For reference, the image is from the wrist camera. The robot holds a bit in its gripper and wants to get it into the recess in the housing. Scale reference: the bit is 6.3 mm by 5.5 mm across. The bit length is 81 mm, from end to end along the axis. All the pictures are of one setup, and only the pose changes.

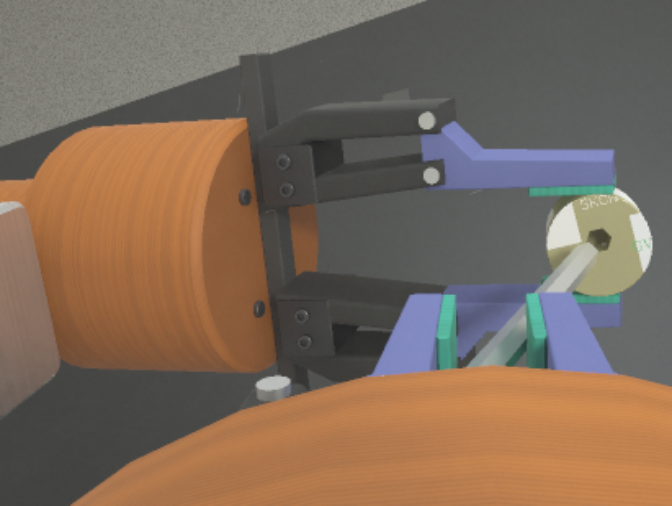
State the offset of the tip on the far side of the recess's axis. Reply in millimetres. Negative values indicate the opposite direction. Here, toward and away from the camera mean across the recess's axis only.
0.2

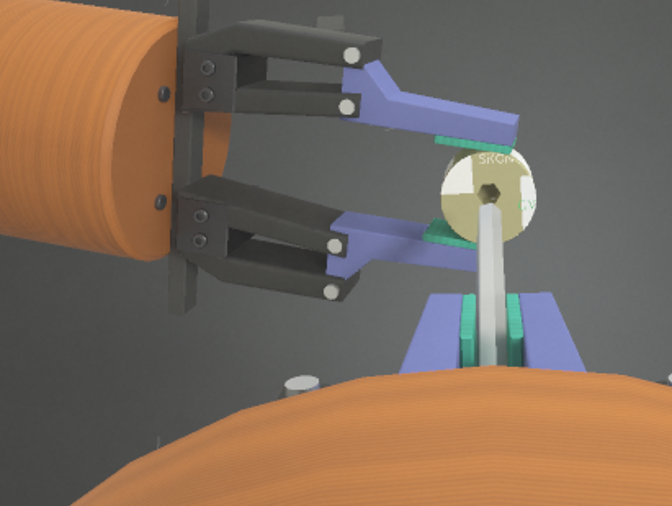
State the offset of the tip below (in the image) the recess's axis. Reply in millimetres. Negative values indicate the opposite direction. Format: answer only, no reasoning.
-1.6

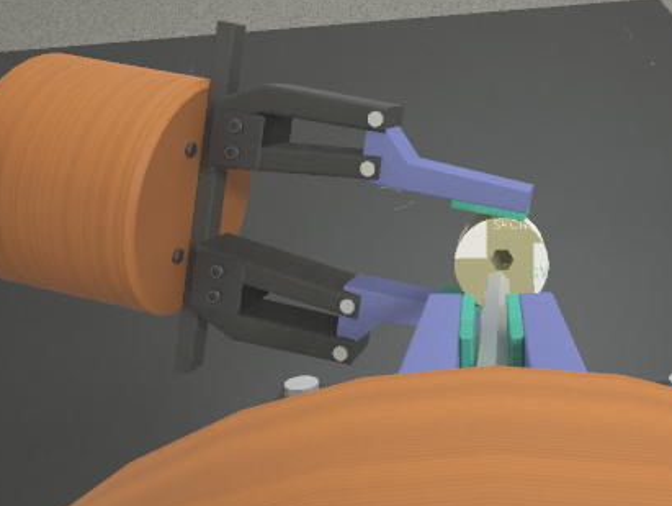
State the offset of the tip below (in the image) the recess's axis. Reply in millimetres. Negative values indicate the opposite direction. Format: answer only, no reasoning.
0.5

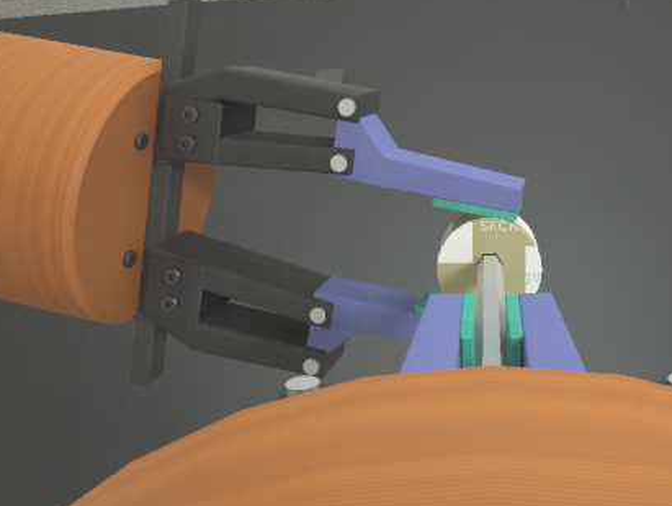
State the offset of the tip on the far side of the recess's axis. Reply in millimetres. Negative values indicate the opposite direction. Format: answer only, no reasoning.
0.0

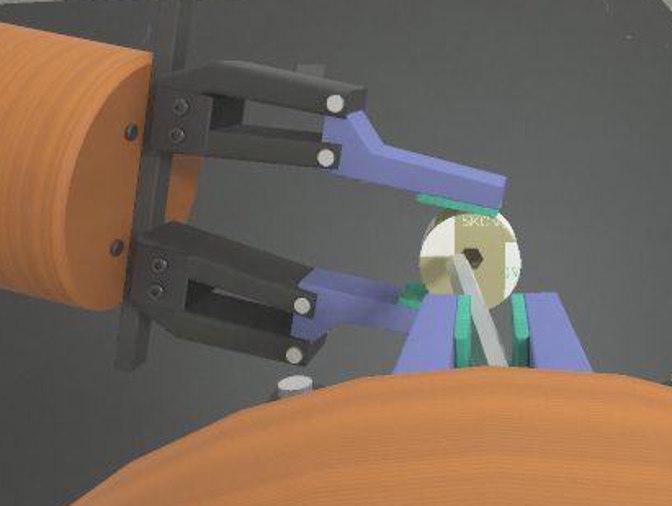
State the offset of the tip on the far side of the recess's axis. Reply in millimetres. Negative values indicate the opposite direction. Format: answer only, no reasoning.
-0.8

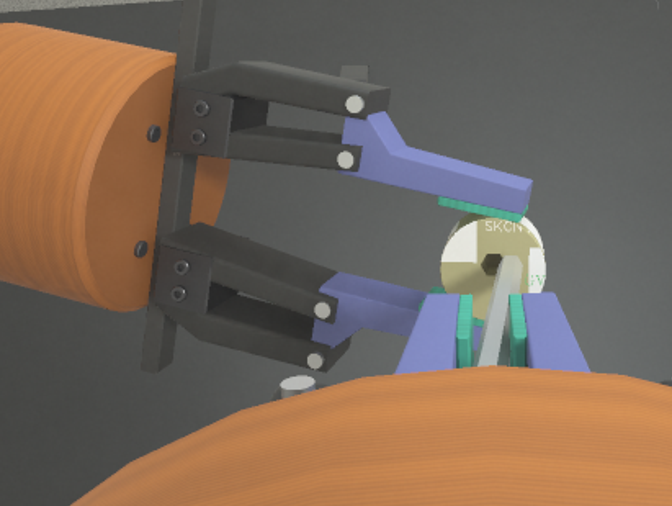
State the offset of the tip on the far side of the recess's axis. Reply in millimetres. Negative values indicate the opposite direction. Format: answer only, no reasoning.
-0.5

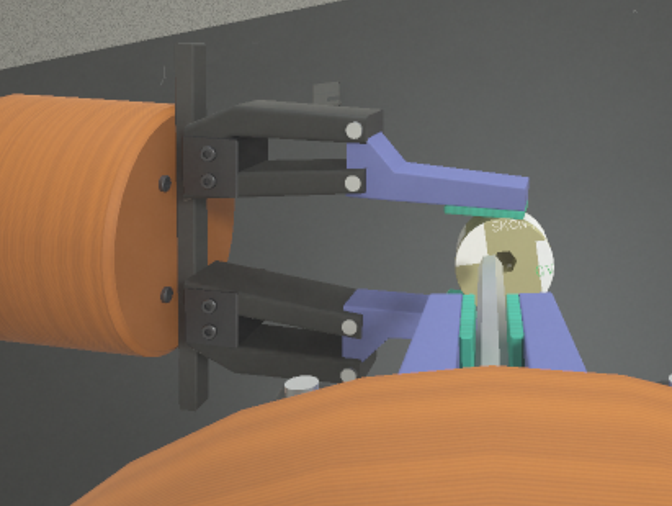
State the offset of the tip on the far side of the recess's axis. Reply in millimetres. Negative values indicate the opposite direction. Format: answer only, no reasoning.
-3.5

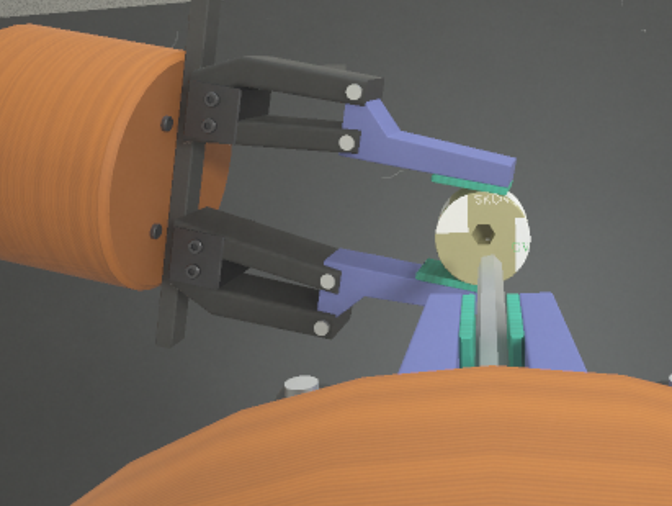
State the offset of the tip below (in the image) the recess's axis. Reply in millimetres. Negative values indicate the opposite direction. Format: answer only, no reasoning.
2.9
